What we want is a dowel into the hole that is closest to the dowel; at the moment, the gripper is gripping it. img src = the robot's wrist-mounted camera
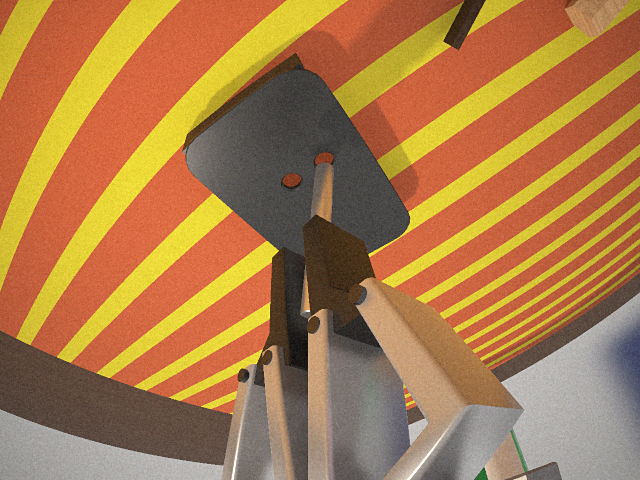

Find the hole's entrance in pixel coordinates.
(325,161)
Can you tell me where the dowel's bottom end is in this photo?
(324,169)
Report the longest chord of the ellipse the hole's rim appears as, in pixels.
20
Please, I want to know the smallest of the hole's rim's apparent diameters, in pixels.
16
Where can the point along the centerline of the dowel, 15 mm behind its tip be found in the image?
(322,193)
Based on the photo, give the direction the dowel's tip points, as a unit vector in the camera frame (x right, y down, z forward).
[0.06, -0.78, 0.62]
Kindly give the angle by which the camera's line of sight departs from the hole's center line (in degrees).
34
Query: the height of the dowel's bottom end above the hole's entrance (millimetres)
8.0
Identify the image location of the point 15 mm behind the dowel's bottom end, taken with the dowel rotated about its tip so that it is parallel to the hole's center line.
(331,189)
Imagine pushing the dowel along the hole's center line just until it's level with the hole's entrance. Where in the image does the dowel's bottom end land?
(321,159)
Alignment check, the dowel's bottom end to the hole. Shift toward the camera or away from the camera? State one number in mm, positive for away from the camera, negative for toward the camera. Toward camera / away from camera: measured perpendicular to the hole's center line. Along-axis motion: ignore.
1.8
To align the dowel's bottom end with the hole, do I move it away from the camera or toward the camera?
Away
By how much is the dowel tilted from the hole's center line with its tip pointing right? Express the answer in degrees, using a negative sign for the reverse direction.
15
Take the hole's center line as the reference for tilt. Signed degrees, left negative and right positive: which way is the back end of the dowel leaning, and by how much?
-15°
